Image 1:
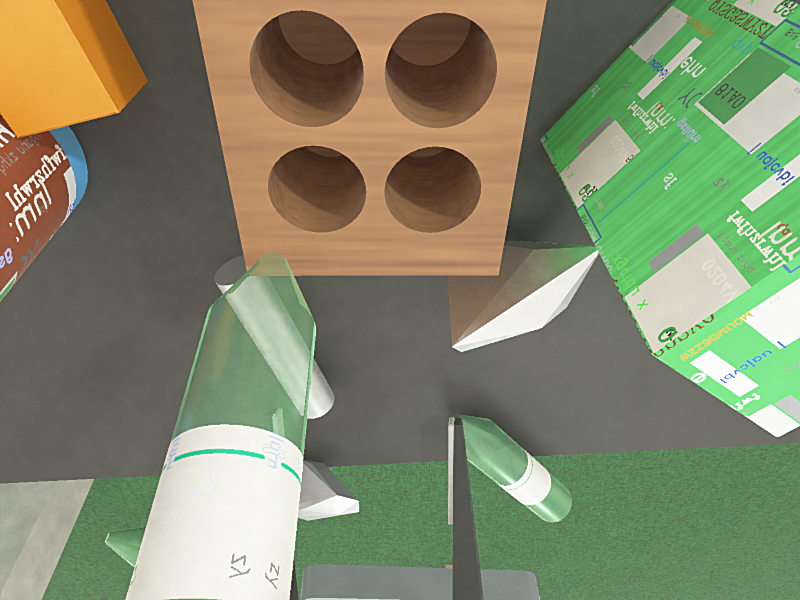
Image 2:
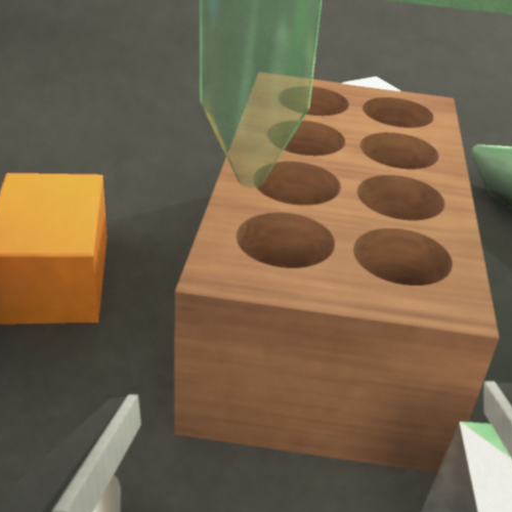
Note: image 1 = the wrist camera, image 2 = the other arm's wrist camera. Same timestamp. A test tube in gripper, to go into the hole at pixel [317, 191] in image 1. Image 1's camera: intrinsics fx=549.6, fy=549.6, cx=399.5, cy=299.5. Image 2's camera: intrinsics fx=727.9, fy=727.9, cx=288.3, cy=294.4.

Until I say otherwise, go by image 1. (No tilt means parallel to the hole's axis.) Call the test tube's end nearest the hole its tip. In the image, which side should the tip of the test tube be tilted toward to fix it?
Right

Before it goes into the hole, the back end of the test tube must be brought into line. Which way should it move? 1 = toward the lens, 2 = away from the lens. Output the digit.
1

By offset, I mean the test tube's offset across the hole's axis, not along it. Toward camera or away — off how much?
9.2 mm away from the camera.

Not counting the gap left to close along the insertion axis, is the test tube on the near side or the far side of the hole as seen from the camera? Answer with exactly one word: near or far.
far

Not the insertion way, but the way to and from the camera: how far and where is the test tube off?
9.2 mm too far from the camera

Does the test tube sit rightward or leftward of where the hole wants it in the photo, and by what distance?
Leftward, 6.3 mm

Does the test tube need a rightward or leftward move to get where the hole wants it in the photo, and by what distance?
Rightward, 6.3 mm

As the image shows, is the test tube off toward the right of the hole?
No
